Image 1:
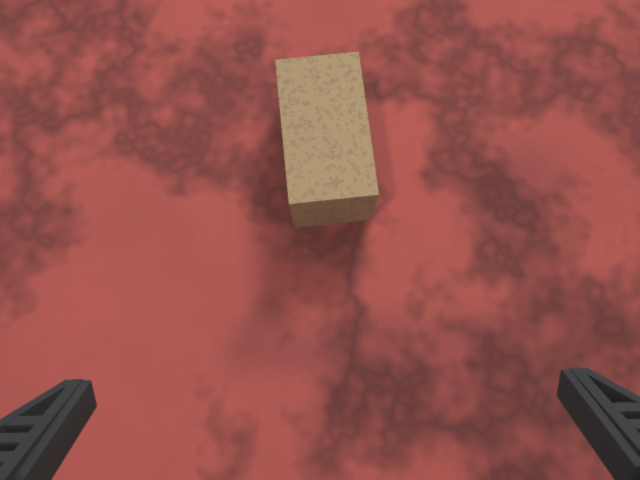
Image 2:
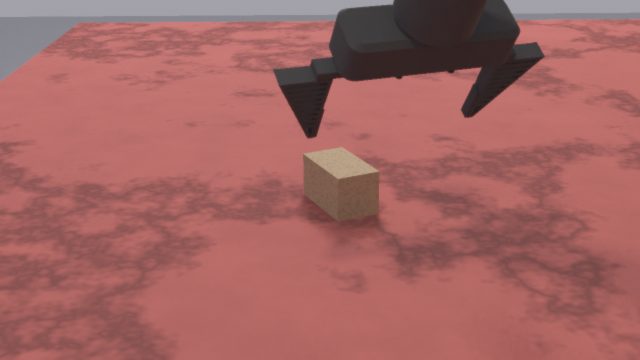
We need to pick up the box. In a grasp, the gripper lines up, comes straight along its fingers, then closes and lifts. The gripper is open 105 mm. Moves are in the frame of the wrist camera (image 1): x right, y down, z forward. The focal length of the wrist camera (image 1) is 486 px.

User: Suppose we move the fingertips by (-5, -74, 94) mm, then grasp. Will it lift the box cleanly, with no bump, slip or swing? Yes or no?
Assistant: Yes

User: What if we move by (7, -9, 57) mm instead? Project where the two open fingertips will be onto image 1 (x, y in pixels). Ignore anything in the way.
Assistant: (191, 314) and (496, 307)

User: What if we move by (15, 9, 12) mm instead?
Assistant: (175, 413) and (591, 404)

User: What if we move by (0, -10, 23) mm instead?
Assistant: (134, 329) and (516, 320)

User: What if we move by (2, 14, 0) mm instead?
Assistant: (104, 453) and (567, 443)

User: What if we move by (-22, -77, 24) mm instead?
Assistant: (56, 87) and (436, 77)

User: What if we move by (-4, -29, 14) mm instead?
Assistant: (106, 263) and (516, 253)
